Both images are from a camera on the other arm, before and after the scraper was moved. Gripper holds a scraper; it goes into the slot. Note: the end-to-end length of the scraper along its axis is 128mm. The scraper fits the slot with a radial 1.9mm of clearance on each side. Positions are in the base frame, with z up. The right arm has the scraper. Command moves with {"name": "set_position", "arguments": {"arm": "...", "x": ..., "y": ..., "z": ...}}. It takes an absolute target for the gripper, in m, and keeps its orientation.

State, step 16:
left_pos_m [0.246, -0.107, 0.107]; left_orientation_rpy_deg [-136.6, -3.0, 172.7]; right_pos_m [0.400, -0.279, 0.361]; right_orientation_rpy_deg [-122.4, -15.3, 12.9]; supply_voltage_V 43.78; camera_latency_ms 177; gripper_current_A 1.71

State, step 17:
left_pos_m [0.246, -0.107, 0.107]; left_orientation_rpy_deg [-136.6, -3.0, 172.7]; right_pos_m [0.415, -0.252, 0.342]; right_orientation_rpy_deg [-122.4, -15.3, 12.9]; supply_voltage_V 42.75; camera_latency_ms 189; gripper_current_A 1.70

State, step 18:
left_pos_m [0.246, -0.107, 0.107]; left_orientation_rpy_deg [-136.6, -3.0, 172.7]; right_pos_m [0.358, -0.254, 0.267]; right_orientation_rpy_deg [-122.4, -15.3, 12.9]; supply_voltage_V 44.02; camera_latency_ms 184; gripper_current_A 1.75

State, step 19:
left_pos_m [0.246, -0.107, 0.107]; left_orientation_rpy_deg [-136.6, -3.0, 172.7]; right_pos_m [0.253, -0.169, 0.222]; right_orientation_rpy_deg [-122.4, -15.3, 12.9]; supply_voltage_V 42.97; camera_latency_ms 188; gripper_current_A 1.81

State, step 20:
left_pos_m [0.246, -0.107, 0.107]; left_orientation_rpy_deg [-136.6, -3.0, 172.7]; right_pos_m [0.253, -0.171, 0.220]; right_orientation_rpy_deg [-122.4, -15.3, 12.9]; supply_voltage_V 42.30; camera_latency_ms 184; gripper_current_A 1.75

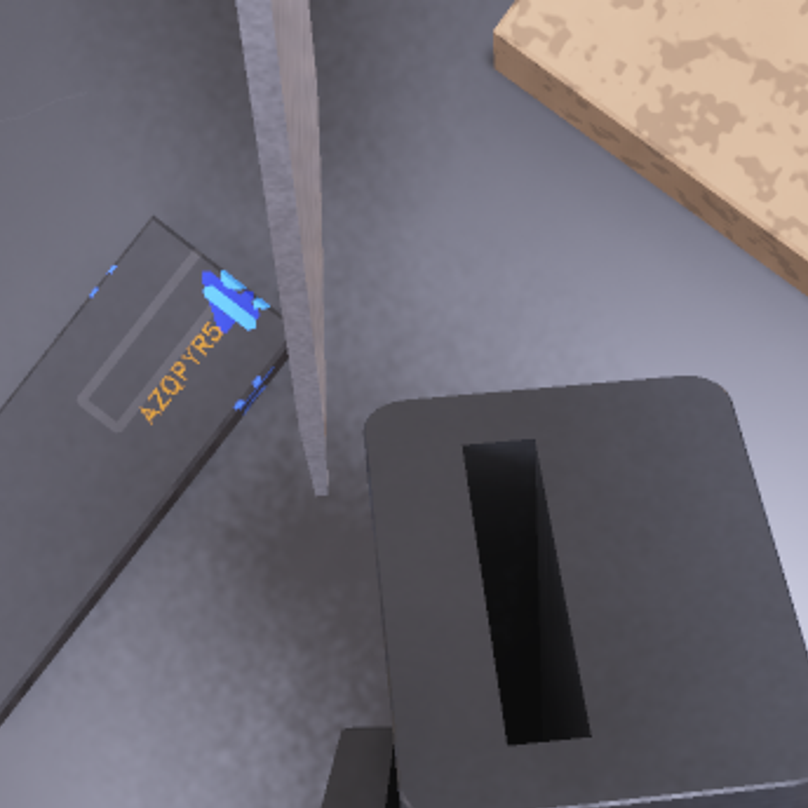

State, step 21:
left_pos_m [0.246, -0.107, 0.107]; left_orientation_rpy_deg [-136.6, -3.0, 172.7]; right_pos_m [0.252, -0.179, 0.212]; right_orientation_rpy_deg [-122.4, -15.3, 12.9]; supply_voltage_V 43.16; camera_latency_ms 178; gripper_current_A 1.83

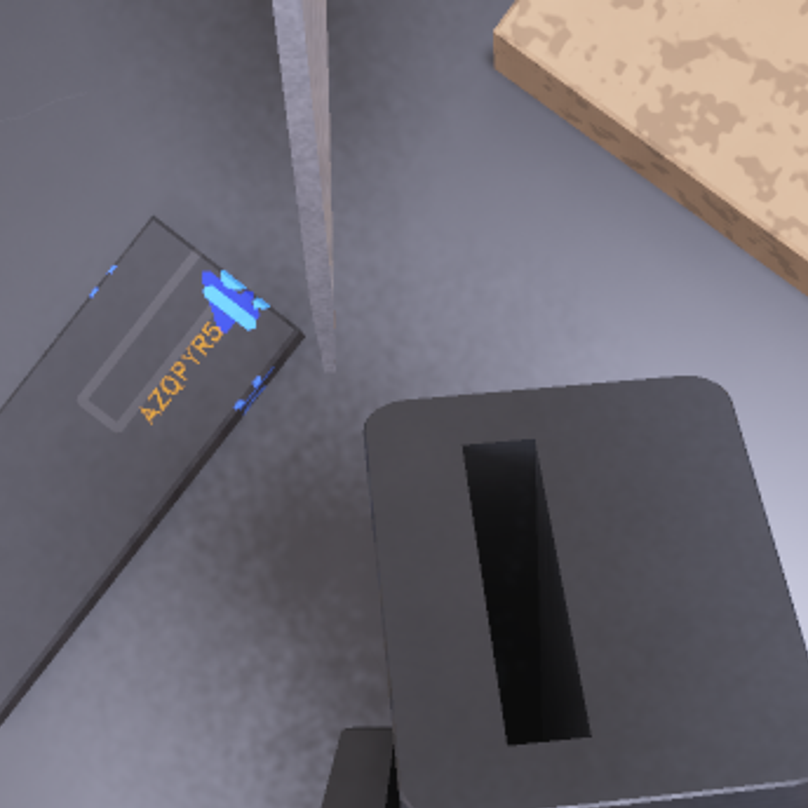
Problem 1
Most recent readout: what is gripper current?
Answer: 1.83 A
